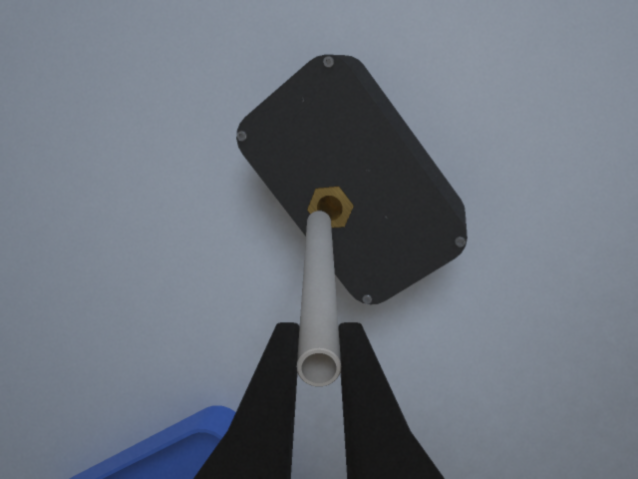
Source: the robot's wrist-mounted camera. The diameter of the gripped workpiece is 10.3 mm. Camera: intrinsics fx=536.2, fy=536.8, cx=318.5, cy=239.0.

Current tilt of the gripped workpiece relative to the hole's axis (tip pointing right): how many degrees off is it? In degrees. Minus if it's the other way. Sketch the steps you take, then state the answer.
Tip at (318, 222)
50 mm back along its center line: (318, 265)
If it were straight, that would be at (285, 263)
The difference has a component of 32.7 px right
At about 2.83 px/mm, that's 32.7 / 2.83 = 11.6 mm
Its rear end leans asin(11.6 / 50) = 13° that way, so its tip points left
Answer: -13
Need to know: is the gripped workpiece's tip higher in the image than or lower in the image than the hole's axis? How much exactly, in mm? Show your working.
Tip at (318, 222), hole at (329, 208)
Gap along the axis ≈ 10.5 mm
Pushed straight in, it lands at (324, 215)
Its miss has a component of 8.0 px down in the image
Scale that way ≈ 2.16 px/mm
Offset = 8.0 / 2.16 = 3.7 mm
Answer: 3.7 mm lower
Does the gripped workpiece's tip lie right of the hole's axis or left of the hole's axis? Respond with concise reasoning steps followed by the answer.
Tip at (318, 222), hole at (329, 208)
Gap along the axis ≈ 10.5 mm
Pushed straight in, it lands at (324, 215)
Its miss has a component of 5.2 px left
Scale that way ≈ 2.19 px/mm
Offset = 5.2 / 2.19 = 2.4 mm
Answer: Left
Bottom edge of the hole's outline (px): (329, 220)
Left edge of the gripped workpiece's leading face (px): (307, 222)
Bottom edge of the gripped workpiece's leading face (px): (318, 233)
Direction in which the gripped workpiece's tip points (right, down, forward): [0.00, -0.33, 0.95]
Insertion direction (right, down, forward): [0.23, -0.31, 0.92]
